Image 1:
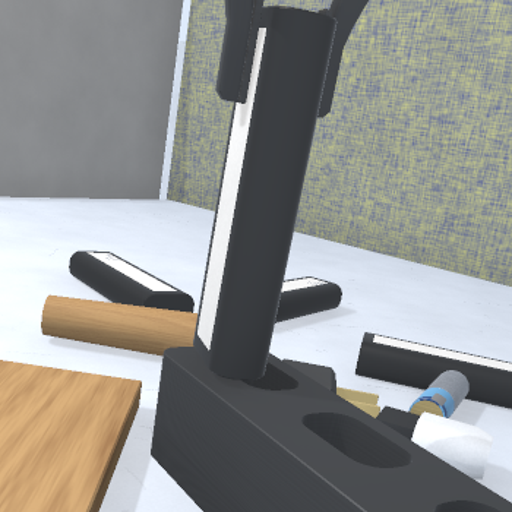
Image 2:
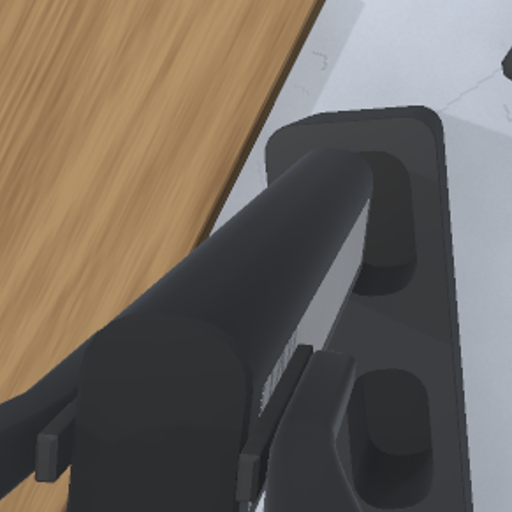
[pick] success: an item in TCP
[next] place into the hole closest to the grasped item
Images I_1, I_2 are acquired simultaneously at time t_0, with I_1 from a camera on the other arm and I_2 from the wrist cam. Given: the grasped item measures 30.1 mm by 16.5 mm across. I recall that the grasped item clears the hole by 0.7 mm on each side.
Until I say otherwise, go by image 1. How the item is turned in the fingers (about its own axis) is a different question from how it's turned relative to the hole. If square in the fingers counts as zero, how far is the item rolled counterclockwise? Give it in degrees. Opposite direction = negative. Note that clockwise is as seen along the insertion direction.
-2
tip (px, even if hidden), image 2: (329, 217)
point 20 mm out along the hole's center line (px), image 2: (358, 246)
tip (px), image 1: (227, 359)
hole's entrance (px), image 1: (254, 370)
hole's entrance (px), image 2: (372, 223)
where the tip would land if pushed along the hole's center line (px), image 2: (331, 215)
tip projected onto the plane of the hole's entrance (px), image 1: (225, 368)
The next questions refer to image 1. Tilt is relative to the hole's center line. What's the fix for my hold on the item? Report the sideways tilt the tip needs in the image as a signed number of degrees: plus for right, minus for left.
2°
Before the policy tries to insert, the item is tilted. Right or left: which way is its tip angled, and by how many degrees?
Left, 2 degrees
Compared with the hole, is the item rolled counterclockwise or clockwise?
clockwise
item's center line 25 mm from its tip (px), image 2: (304, 252)
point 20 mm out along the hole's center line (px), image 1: (265, 305)
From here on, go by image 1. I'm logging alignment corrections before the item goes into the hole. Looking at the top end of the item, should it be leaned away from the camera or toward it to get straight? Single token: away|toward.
away
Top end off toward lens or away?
toward
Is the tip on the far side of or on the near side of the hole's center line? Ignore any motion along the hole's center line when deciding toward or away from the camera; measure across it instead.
near side
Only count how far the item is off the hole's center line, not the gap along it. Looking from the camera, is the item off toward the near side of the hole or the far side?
Near side
